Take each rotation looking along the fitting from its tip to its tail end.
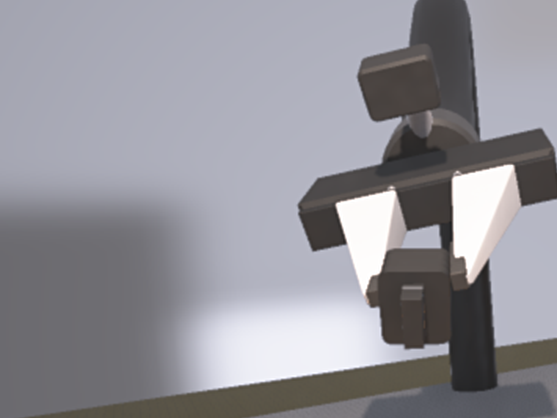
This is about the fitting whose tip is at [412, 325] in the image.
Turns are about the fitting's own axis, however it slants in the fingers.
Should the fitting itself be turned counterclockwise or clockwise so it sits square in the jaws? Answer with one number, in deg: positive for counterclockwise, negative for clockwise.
12
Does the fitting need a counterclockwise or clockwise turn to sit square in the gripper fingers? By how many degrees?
Counterclockwise, 12 degrees
